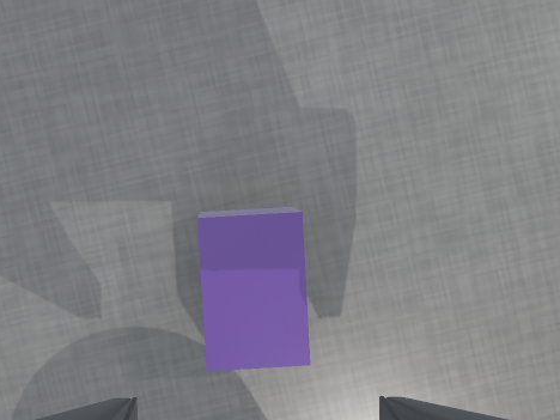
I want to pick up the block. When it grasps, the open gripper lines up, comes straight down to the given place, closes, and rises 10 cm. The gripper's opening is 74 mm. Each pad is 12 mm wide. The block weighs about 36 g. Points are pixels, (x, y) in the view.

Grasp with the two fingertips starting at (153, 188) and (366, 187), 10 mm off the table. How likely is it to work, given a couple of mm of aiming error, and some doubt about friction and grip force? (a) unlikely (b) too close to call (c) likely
a
